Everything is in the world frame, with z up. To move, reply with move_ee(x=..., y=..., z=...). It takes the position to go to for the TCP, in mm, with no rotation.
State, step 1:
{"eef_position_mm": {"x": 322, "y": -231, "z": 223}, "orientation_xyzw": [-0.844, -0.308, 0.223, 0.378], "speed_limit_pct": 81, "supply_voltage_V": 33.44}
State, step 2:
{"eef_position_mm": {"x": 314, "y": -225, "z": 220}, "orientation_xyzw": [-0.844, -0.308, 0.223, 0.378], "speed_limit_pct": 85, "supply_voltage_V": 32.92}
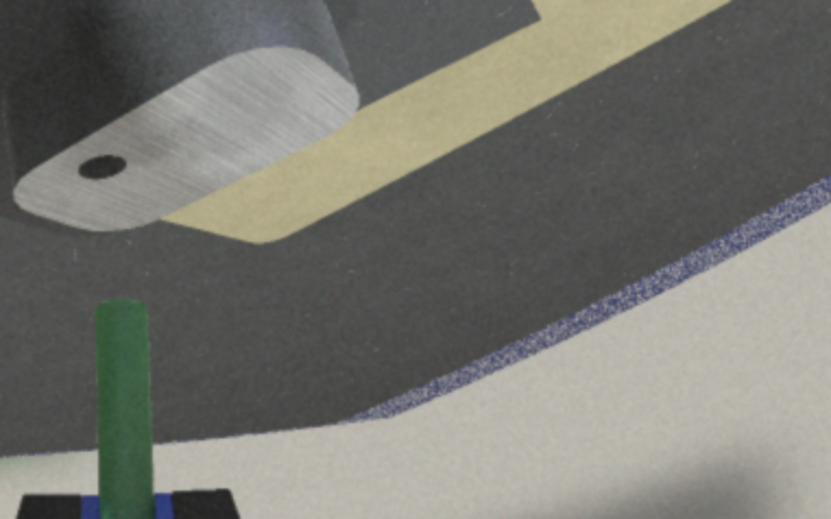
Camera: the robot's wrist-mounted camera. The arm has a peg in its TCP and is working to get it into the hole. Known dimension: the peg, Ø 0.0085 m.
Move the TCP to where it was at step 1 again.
move_ee(x=322, y=-231, z=223)
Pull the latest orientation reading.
[-0.844, -0.308, 0.223, 0.378]
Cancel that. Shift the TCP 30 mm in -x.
move_ee(x=284, y=-225, z=220)
